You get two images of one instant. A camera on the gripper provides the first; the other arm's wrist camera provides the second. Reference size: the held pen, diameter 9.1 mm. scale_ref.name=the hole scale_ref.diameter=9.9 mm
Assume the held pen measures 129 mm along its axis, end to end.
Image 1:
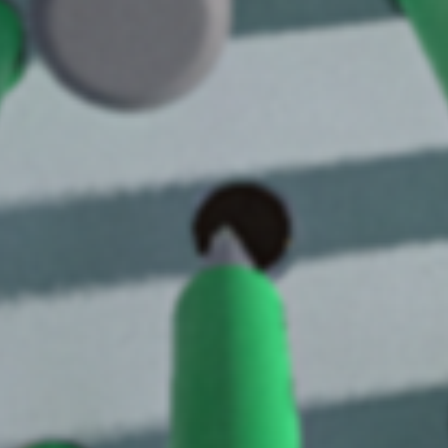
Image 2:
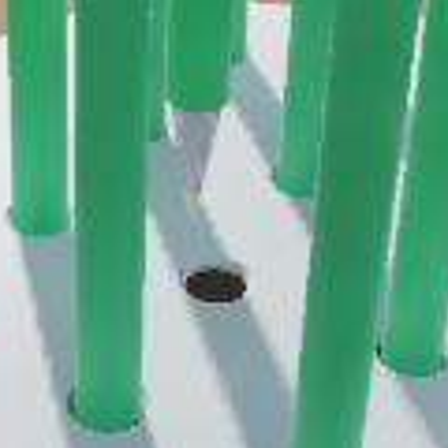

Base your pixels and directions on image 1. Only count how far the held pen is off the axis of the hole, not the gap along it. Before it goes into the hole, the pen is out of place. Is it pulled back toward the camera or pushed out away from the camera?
Pulled back
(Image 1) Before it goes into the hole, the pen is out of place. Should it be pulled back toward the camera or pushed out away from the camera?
Pushed out
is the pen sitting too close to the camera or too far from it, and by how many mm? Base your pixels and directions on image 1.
too close to the camera, 5 mm
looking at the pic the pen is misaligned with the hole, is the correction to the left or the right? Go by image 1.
to the right
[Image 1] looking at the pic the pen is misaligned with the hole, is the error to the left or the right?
to the left
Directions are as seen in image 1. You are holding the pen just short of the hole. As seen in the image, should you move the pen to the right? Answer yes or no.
Yes
